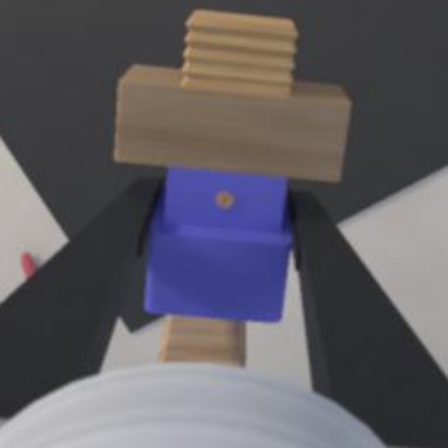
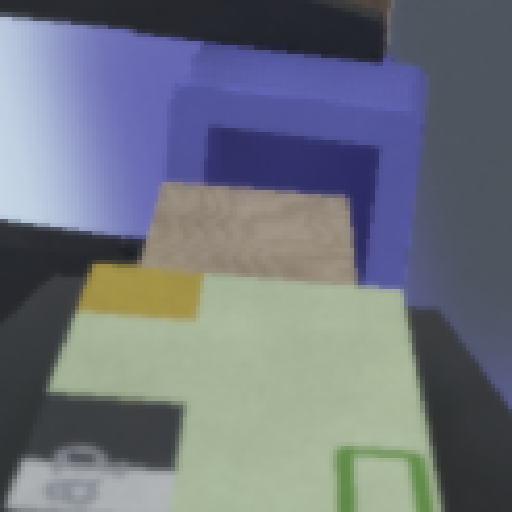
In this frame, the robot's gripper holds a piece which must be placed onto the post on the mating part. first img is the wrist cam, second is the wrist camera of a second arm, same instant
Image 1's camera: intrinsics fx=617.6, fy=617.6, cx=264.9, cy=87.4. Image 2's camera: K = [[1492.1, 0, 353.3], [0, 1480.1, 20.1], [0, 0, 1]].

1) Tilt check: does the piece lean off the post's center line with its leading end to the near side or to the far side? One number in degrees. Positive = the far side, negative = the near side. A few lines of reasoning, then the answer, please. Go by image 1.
If it were straight, the piece would be seen about 53° from end-on
It's seen about 59° from end-on
Its tail end leans 59 - 53 = 6° to the far side, so its leading end points to the near side
So: -6
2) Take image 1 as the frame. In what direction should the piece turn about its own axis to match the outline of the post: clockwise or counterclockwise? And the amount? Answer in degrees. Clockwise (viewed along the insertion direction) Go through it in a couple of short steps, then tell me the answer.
Across its leading end, its midline runs from [153, 276] to [279, 286]
Matched to the post, that would run from [153, 276] to [279, 286]
So it's rolled about 0°
So: 0°
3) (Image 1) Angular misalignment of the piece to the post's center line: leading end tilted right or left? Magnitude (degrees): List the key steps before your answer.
Leading end at [216, 281]
50 mm back along its center line: [233, 113]
If it were straight, that would be at [221, 119]
The difference has a component of 12.5 px right
At about 3.81 px/mm, that's 12.5 / 3.81 = 3.3 mm
Its tail end leans asin(3.3 / 50) = 4° that way, so its leading end points left
So: left, 4°
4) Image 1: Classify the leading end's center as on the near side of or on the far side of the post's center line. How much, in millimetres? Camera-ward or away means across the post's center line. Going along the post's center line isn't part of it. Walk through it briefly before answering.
Image 1: leading end at [216, 281], post at [204, 334]
Image 2: leading end at [285, 215], post at [247, 269]
Let g be the gap along the axis, d the offset away from image 1's camera, and s the offset to the right in image 1
s ≈ 3.2 mm
In image 1 it looks 14.0 mm out along the axis: 0.75 g + 0.66 d - 0.01 s = 14.0
In image 2 it looks 4.8 mm across the axis (right is positive): 1.0 d + 0.06 s = 4.8
Solving: g = 14.7 mm, d = 4.6 mm
So: far side, 4.6 mm
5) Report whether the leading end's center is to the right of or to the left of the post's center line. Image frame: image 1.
right
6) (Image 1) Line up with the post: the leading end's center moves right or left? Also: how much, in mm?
left, 3.2 mm
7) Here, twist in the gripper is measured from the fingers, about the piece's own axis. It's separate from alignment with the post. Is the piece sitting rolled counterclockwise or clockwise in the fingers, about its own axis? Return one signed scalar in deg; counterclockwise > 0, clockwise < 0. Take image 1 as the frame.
0
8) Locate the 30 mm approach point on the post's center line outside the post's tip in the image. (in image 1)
[206, 244]
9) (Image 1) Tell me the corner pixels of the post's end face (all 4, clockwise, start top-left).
[173, 309], [240, 311], [238, 362], [164, 359]
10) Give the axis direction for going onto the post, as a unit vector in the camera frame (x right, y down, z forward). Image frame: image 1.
[-0.05, 0.94, 0.33]
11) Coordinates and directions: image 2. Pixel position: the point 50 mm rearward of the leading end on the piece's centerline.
[318, 107]
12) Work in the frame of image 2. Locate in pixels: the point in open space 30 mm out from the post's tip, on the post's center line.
[253, 197]
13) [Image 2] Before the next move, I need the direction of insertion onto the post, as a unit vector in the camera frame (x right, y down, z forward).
[0.04, 0.21, -0.98]
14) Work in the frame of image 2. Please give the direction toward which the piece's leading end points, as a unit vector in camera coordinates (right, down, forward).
[-0.07, 0.26, -0.96]
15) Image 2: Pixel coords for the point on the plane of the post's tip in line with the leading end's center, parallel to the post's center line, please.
[285, 252]
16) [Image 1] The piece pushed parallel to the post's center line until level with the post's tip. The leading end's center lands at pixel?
[215, 323]
